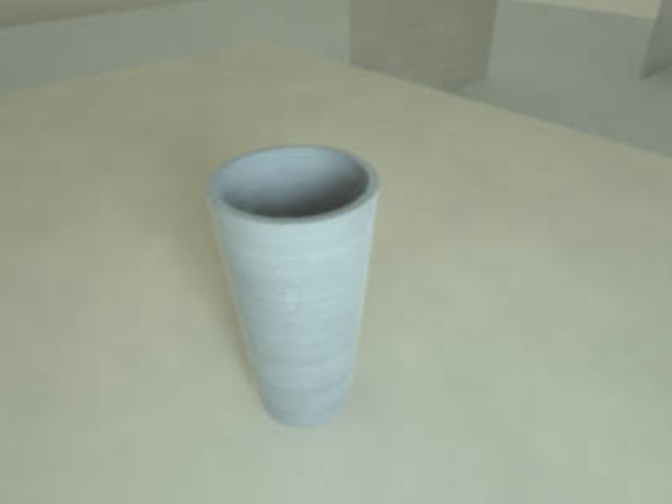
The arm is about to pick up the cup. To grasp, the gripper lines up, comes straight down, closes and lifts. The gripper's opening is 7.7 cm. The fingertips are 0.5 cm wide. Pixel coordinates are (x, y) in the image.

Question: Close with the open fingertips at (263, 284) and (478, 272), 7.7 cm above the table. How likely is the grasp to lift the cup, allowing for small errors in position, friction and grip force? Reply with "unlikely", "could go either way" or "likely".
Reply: unlikely
